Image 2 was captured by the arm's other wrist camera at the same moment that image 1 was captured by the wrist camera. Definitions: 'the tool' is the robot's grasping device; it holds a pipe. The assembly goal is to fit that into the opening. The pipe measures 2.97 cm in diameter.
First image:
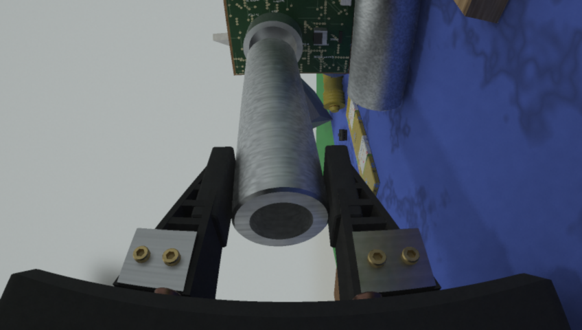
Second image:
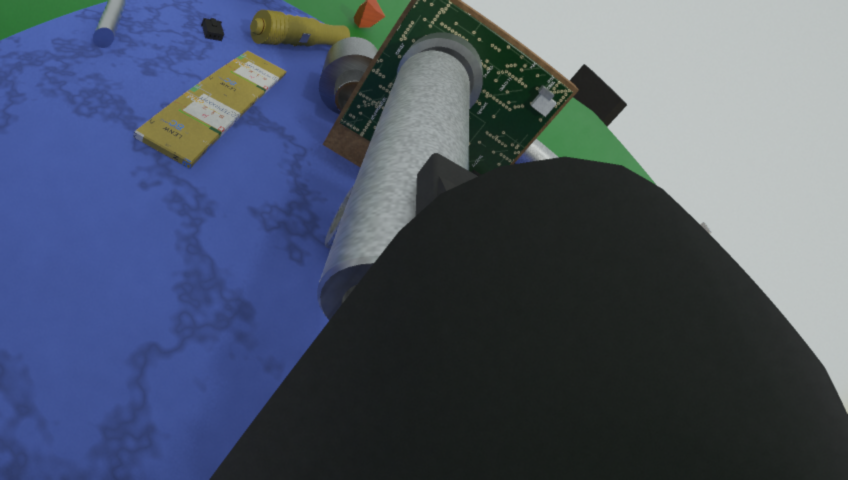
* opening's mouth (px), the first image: [272, 48]
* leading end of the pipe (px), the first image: [271, 60]
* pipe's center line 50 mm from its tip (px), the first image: [273, 104]
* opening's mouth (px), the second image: [439, 79]
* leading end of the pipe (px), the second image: [433, 84]
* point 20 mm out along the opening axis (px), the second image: [434, 92]
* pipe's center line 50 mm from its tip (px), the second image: [420, 145]
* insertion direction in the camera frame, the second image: [0.12, -0.59, 0.80]
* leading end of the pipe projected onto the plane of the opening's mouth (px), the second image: [436, 76]
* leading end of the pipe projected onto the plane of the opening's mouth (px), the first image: [272, 51]
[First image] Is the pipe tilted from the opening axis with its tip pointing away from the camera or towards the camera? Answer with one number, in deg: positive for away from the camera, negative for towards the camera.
5
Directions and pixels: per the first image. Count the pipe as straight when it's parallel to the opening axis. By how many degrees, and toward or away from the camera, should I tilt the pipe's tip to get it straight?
5 degrees, toward the camera.
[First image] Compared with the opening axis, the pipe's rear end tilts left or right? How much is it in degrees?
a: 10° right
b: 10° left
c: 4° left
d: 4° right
d
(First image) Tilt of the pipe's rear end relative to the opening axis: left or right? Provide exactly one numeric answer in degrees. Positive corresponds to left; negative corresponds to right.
-4
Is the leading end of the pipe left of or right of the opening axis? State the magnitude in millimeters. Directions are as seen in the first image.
left, 0.1 mm
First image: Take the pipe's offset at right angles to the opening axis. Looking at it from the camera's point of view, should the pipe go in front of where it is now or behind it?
front
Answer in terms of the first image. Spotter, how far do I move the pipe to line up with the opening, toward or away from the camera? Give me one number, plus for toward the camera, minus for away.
+2.0 mm
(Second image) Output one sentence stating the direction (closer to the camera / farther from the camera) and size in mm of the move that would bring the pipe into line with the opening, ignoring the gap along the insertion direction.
Move it 0.9 mm farther from the camera.
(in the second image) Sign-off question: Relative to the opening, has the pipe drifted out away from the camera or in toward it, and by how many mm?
In toward the camera, 0.9 mm
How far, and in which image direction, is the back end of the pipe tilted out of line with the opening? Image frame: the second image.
3° to the right
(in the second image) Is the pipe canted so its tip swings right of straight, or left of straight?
Left
